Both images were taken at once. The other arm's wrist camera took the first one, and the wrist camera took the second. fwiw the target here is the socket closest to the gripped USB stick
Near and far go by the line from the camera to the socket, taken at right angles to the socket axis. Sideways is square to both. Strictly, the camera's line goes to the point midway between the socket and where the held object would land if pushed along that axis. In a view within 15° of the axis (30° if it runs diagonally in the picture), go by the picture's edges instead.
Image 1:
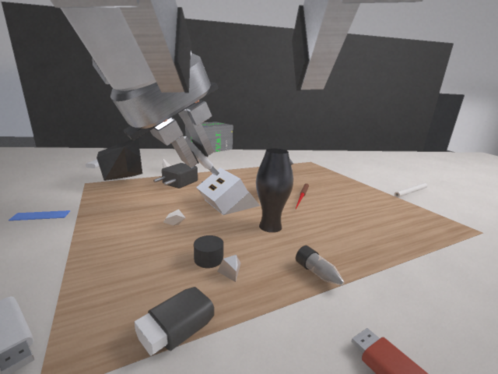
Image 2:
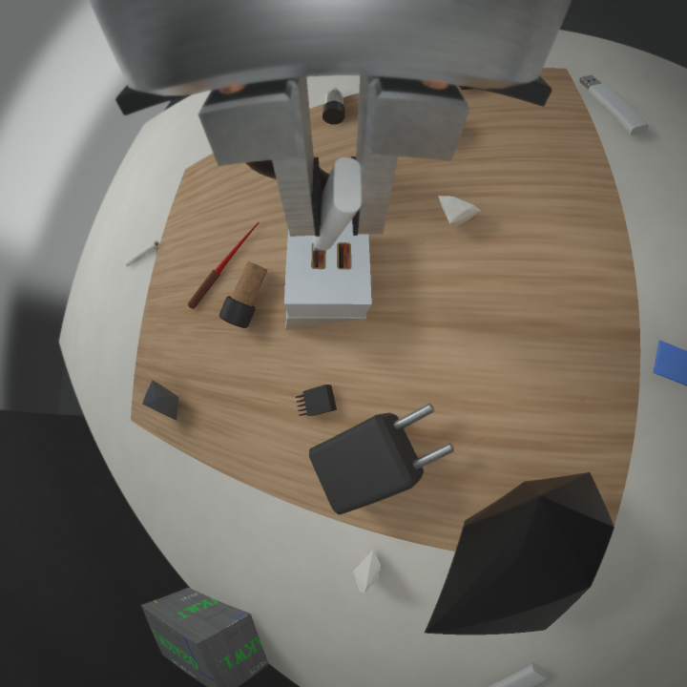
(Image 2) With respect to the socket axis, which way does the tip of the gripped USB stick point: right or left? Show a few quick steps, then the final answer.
Tip at [318, 237]
50 mm back along its center line: [344, 189]
If it were straight, that would be at [320, 158]
The difference has a component of 24.2 px right
At about 3.48 px/mm, that's 24.2 / 3.48 = 7.0 mm
Its back end leans asin(7.0 / 50) = 8° that way, so its tip points left
Answer: Left

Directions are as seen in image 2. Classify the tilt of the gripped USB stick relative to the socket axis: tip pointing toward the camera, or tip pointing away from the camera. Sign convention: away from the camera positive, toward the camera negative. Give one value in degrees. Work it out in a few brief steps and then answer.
Tip at [318, 237]
50 mm back along its center line: [344, 189]
If it were straight, that would be at [320, 158]
The difference has a component of 27.2 px toward the camera
At about 2.49 px/mm, that's 27.2 / 2.49 = 10.9 mm
Its back end leans asin(10.9 / 50) = 13° that way, so its tip points away from the camera
Answer: 13

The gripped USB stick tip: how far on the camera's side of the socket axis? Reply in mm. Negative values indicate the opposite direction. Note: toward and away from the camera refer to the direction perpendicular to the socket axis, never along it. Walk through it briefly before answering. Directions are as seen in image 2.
Image 2: tip at [318, 237], socket at [318, 255]
Image 1: tip at [216, 173], socket at [220, 180]
Let g be the gap along the axis, d the offset away from image 2's camera, and s the offset to the right in image 2
s ≈ 0.0 mm
In image 2 it looks 7.7 mm out along the axis: 0.44 g + 0.9 d = 7.7
In image 1 it looks 9.0 mm out along the axis: 0.85 g - 0.51 d - 0.13 s = 9.0
Solving: g = 12.2 mm, d = 2.6 mm
Answer: -2.6

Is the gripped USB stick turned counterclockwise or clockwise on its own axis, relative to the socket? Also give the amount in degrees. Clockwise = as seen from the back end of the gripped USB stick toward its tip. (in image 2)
Counterclockwise, 1 deg
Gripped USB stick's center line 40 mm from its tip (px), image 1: [191, 148]
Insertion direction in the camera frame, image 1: [0.40, 0.70, 0.59]
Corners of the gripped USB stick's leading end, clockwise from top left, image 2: [314, 224], [324, 225], [323, 251], [313, 250]
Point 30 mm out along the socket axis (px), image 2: [319, 221]
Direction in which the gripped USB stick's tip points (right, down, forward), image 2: [-0.22, -0.05, 0.97]
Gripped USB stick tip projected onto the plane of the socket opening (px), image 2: [318, 250]
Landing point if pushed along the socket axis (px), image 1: [221, 181]

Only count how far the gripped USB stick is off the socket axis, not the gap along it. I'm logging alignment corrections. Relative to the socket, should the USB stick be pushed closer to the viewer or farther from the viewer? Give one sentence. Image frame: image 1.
It should be pushed farther from the viewer.

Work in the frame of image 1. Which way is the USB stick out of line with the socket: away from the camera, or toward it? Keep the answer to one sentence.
It is out of line toward the camera.
